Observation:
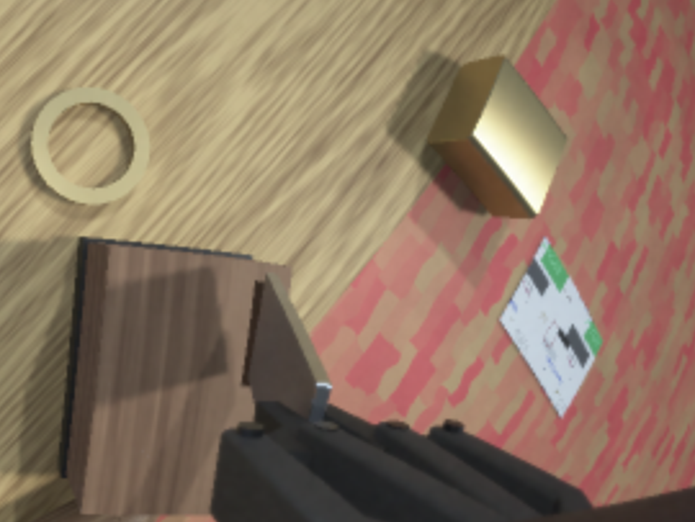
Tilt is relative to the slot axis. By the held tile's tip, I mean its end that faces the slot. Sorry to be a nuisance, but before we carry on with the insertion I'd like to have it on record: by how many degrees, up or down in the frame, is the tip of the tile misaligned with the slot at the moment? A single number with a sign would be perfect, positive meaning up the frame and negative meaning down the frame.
+18°

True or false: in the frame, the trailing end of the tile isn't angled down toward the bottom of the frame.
False

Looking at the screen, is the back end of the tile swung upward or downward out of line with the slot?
downward

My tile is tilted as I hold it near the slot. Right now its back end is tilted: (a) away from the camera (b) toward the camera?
b

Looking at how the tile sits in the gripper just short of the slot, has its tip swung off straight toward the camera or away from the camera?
Its tip has swung 11° away from the camera.

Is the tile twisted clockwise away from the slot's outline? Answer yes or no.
No

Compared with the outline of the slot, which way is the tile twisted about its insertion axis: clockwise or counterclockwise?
It's twisted counterclockwise.

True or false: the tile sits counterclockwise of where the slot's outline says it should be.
True.

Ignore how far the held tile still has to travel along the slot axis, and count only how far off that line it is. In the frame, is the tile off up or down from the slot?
up

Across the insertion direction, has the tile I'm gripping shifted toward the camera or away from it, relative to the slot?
It has shifted toward the camera.

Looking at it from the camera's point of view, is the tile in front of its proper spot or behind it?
front
